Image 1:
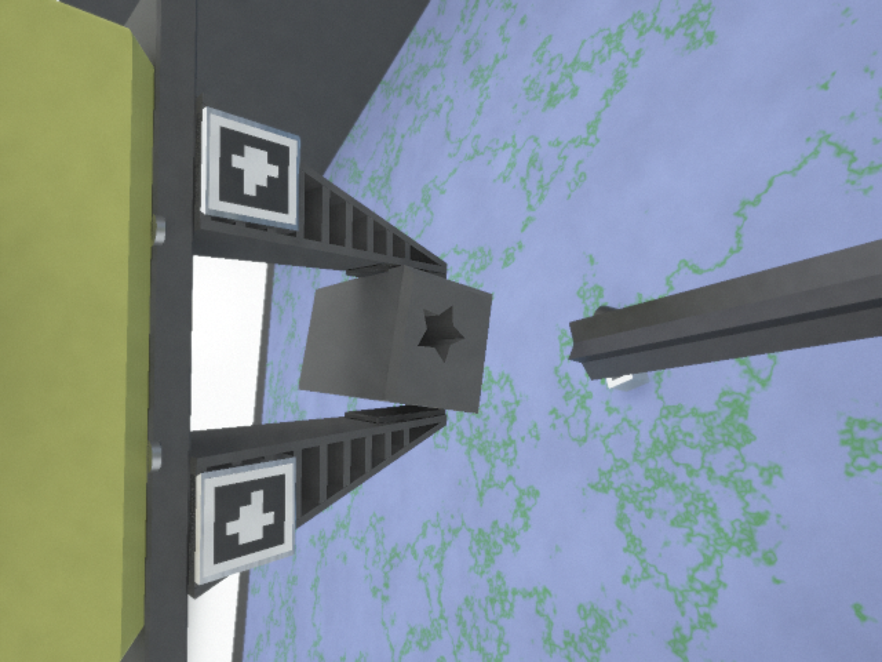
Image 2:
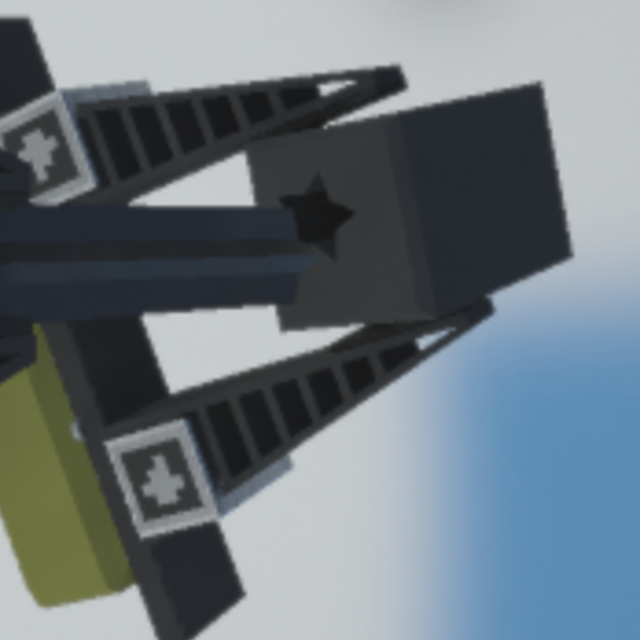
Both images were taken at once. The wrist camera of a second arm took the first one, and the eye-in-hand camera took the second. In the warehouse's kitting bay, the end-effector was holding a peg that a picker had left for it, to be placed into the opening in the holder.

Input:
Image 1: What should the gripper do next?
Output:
Tilt the peg's back end 9° toward the bottom of the picture and 2° to the near side, pivoting on its tip. Turn it 5° counterclockwise, as seen from its back end. Shift the peg 0.46 cm toward the top of the picture and 1.21 cm to the near side. Then push it straight in.
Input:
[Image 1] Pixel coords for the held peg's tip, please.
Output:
(583, 348)
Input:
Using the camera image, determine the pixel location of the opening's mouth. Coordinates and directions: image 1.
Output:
(440, 332)
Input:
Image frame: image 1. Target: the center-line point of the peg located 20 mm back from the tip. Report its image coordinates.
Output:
(686, 326)
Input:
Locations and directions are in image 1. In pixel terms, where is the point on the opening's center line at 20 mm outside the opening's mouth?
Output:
(503, 327)
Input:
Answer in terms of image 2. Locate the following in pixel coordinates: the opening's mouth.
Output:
(314, 218)
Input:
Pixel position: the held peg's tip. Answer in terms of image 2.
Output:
(282, 256)
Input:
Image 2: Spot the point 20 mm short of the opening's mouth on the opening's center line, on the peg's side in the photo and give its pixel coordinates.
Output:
(236, 241)
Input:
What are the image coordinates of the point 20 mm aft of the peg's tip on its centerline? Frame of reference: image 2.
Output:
(182, 259)
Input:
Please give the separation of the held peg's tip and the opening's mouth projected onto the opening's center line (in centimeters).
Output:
2.90
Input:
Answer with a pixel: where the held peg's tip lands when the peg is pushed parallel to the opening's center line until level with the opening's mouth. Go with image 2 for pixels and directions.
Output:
(396, 219)
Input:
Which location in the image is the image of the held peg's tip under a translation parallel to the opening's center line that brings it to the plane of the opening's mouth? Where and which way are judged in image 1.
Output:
(482, 350)
